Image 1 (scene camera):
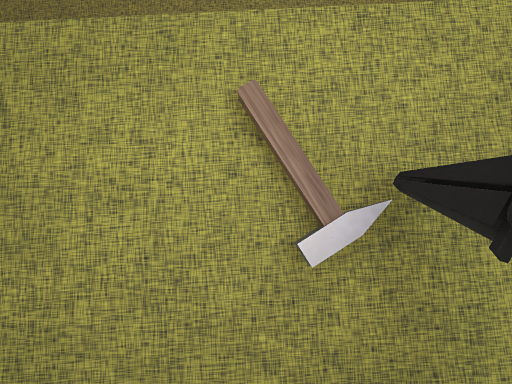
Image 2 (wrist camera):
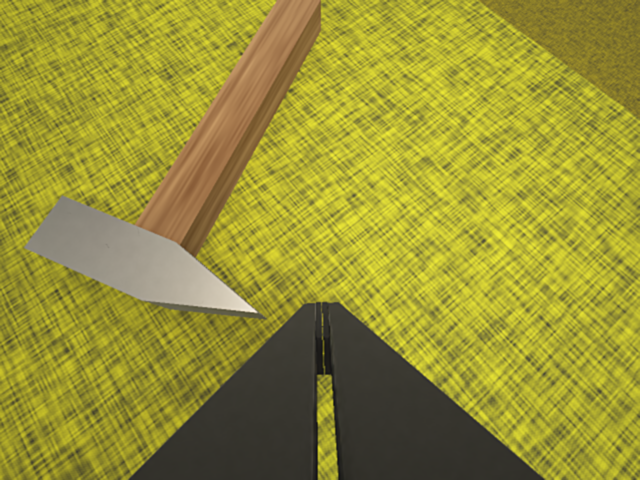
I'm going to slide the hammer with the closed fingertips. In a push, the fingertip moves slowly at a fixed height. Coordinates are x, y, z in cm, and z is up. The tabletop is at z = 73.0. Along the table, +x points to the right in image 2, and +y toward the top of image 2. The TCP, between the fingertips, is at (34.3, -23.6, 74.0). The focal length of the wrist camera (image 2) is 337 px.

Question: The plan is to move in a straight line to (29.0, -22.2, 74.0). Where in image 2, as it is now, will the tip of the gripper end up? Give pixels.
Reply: (201, 284)

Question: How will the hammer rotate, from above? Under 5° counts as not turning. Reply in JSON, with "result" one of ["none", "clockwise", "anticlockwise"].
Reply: {"result": "clockwise"}

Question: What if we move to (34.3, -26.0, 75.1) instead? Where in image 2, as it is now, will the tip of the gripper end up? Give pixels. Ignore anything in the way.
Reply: (322, 380)
